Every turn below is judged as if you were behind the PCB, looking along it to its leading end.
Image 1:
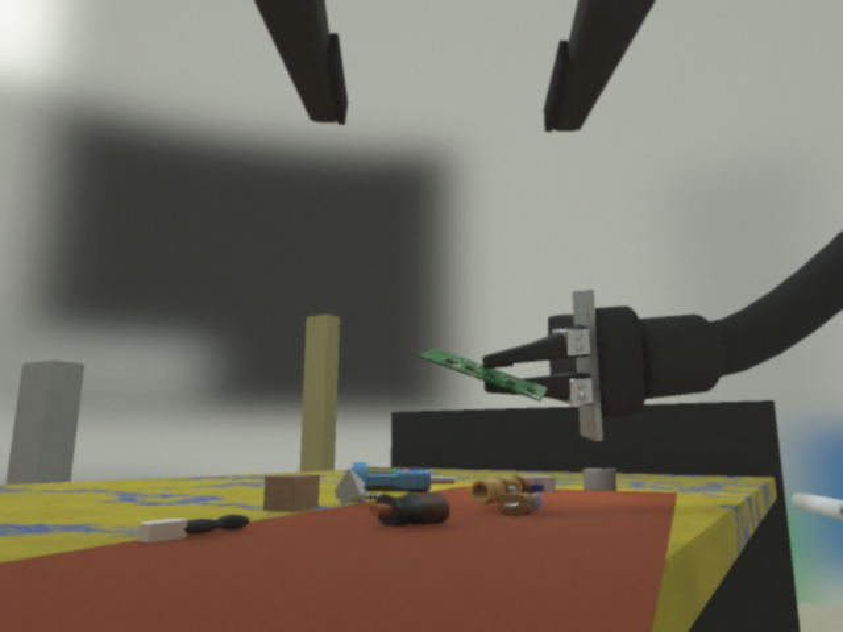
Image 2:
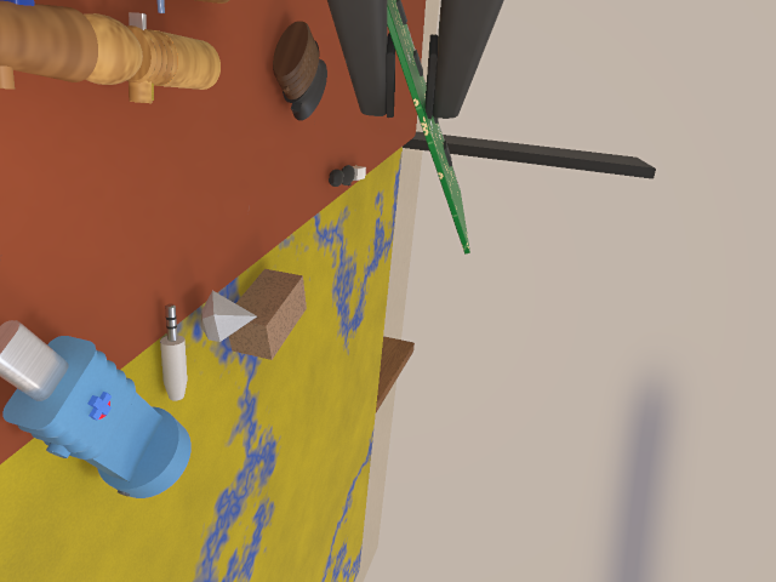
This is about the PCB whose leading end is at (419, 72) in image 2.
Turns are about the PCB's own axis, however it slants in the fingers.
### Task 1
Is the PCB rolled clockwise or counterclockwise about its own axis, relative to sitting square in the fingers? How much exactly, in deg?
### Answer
Counterclockwise, 22°
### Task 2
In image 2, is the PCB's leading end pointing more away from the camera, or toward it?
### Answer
Away
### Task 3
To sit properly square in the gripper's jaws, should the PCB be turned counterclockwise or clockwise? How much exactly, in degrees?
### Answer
Clockwise, 22°
